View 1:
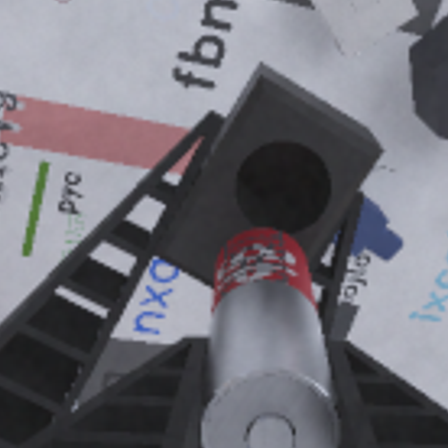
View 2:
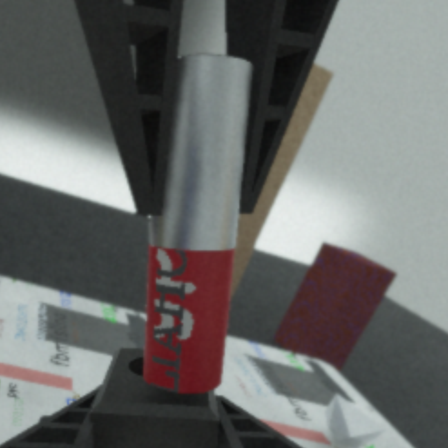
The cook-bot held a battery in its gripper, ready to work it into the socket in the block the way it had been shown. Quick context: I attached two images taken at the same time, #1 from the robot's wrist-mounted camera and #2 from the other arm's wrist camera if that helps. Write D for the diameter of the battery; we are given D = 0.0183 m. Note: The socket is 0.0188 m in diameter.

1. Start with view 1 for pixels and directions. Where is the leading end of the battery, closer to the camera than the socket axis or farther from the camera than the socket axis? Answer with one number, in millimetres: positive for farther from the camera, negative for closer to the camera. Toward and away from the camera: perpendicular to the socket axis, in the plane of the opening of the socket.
15.8
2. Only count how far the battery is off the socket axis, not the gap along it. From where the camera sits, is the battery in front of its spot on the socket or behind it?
behind
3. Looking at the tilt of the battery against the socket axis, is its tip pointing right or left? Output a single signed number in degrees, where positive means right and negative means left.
-1
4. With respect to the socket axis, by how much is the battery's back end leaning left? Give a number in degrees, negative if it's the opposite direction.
-1
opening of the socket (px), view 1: (283, 188)
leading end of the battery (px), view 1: (261, 271)
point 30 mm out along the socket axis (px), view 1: (288, 231)
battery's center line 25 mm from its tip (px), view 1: (264, 318)
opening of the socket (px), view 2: (163, 366)
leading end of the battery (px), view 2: (182, 379)
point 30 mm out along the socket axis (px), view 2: (168, 253)
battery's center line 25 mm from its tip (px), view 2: (189, 272)
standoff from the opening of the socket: 3.1 mm
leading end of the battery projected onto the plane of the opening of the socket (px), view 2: (181, 391)
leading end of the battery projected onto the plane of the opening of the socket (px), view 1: (261, 266)
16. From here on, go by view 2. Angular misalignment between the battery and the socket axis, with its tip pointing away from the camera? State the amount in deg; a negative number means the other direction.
0
